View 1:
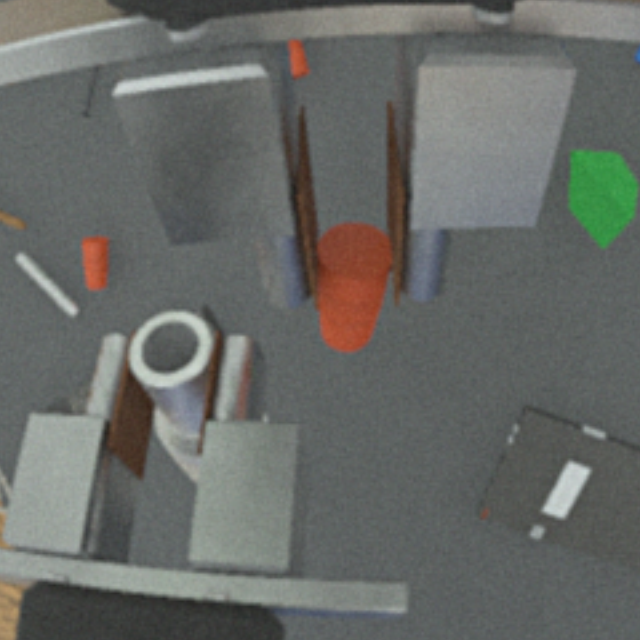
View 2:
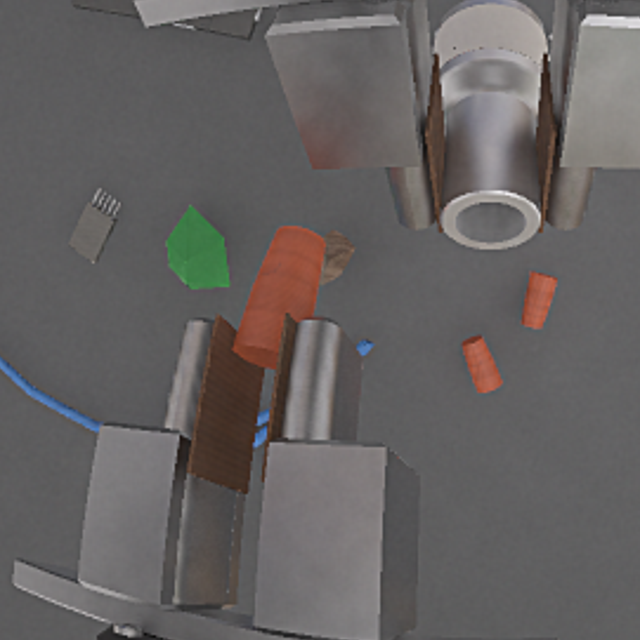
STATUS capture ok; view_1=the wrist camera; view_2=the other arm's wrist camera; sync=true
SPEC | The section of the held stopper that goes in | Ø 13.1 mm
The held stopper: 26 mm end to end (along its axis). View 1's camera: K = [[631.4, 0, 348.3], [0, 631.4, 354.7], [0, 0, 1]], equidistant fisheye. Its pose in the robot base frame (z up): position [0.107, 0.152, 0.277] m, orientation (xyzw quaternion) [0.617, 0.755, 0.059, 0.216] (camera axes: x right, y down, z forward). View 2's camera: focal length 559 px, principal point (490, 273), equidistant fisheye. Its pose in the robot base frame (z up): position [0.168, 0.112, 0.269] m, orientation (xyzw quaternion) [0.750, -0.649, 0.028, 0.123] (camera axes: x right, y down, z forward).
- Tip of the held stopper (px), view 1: (346, 330)
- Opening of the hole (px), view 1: (169, 347)
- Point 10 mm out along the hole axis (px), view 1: (156, 322)
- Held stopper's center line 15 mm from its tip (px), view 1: (351, 287)
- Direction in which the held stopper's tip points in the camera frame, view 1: [-0.07, 0.53, 0.85]
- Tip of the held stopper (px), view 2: (300, 239)
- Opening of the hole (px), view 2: (490, 223)
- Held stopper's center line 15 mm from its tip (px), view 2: (281, 305)
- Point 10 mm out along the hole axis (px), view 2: (490, 268)
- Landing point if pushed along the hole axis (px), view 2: (301, 236)
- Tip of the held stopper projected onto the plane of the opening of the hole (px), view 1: (346, 332)
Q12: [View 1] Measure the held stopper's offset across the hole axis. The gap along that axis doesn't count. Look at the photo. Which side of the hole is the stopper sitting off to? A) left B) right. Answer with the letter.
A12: B
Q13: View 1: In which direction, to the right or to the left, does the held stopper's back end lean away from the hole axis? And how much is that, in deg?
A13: Right, 7°
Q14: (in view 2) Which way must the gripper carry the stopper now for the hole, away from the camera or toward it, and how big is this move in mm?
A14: Toward the camera, 12.2 mm.
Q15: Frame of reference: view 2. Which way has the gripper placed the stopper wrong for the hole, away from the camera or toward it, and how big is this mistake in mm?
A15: Away from the camera, 12.2 mm.
